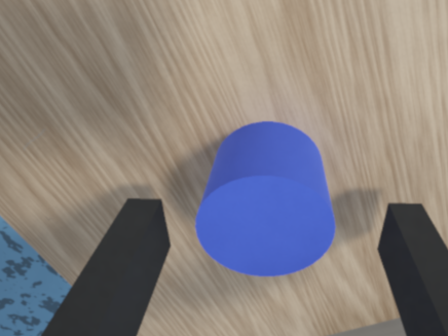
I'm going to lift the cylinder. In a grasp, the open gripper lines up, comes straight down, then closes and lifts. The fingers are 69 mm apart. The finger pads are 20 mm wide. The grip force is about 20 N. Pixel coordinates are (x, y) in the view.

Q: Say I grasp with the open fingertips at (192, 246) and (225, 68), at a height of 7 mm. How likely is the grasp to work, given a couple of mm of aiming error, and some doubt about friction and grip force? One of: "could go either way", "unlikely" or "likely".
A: could go either way
